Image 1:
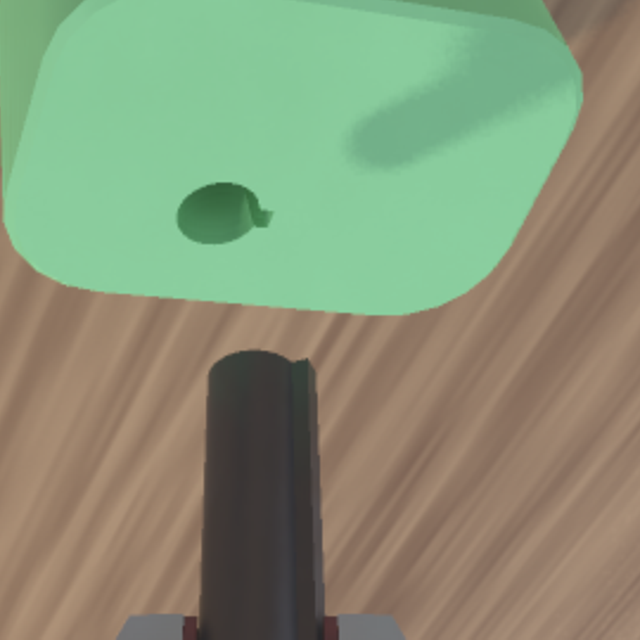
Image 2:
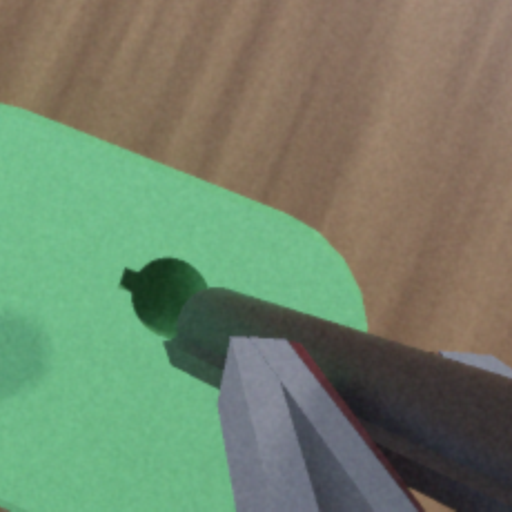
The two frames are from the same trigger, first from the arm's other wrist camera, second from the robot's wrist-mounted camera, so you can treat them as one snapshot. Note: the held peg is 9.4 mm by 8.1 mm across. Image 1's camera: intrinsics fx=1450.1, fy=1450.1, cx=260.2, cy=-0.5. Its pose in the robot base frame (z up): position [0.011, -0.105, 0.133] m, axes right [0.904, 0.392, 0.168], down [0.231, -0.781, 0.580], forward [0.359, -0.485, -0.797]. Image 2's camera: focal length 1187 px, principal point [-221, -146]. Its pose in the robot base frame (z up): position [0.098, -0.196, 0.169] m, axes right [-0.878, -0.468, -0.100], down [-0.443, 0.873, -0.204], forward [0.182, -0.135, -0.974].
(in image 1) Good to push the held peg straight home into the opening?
No. Tilt the held peg's rear end 10° to the right, pivoting on its tip. Roll it 39° clockwise, as seen from its rear end. Then slide it straight in.
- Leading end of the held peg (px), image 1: [254, 380]
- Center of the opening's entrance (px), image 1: [218, 214]
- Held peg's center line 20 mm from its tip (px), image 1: [253, 597]
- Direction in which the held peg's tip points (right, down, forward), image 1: [0.00, -0.61, 0.79]
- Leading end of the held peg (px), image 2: [219, 333]
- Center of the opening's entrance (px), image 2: [170, 297]
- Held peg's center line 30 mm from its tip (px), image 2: [417, 413]
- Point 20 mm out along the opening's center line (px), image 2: [219, 332]
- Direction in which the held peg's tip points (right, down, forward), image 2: [-0.07, 0.22, 0.97]
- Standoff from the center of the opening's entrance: 20.5 mm
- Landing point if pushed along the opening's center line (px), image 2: [169, 297]
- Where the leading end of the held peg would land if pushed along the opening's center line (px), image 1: [219, 213]

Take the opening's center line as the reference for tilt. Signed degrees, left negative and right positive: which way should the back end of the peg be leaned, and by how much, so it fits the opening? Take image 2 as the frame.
-10°

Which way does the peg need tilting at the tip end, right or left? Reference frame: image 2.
Right

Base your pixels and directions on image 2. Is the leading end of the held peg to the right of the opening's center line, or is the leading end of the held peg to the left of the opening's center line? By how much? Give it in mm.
Left, 0.1 mm
